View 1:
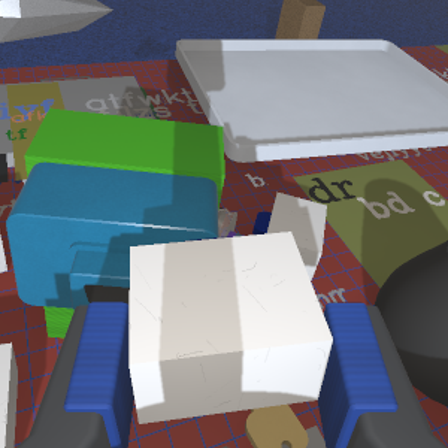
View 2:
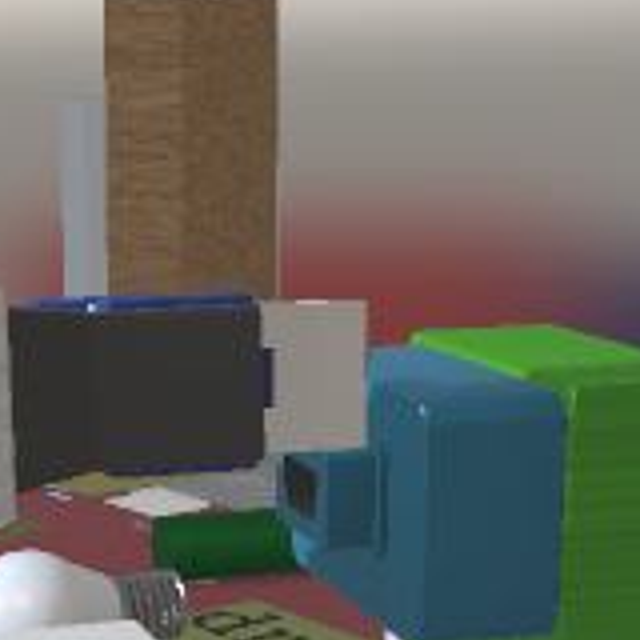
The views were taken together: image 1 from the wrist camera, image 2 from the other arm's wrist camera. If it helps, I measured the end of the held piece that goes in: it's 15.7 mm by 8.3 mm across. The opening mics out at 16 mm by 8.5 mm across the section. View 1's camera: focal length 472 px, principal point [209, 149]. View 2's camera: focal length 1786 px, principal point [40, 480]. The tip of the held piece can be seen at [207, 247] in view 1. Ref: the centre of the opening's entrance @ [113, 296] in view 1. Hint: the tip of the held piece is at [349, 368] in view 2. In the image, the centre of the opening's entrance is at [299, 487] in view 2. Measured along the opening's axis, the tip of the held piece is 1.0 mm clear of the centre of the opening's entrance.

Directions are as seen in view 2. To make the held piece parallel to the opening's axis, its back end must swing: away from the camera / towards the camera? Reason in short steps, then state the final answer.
Tip at [349, 368]
10 mm back along its center line: [288, 371]
If it were straight, that would be at [285, 372]
The difference has a component of 3.0 px towards the camera
At about 2.3 px/mm, that's 3.0 / 2.3 = 1.3 mm
Its back end leans asin(1.3 / 10) = 7° that way, so its tip points away from the camera
Answer: away
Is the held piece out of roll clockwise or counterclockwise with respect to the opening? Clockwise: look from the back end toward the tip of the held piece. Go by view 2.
counterclockwise
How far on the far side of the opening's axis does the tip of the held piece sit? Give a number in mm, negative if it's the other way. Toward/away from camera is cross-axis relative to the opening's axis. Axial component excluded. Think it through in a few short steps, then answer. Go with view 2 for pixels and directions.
View 2: tip at [349, 368], opening at [299, 487]
View 1: tip at [207, 247], opening at [113, 296]
Let g be the gap along the axis, d the offset away from view 2's camera, and s the offset downward in view 2
s ≈ -18.0 mm
In view 2 it looks -8.5 mm out along the axis: 0.94 g + 0.34 d + 0.01 s = -8.5
In view 1 it looks 20.2 mm across the axis (right is positive): -0.95 d + 0.32 s = 20.2
Solving: g = 1.0 mm, d = -27.3 mm
Answer: -27.3
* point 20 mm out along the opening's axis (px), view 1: [100, 366]
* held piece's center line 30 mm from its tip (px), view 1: [227, 360]
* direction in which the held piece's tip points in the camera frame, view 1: [-0.13, -0.56, 0.82]
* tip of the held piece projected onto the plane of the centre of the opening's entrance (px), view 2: [355, 368]
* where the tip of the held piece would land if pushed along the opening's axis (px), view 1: [207, 244]
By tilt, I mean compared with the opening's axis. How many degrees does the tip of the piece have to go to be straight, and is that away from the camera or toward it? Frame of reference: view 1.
2°, toward the camera
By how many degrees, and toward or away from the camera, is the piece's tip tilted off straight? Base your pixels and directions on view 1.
2 degrees, away from the camera.
